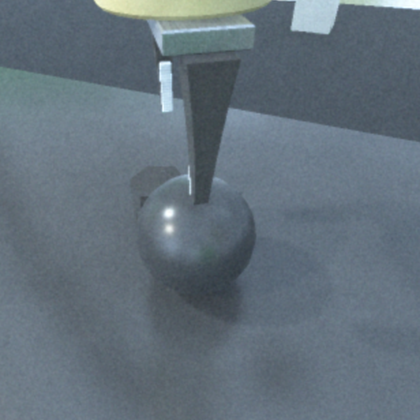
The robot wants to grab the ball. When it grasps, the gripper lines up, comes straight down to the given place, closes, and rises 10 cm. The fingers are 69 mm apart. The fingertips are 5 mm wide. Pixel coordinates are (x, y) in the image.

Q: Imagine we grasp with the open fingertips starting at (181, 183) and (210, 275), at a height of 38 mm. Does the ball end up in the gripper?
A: Yes
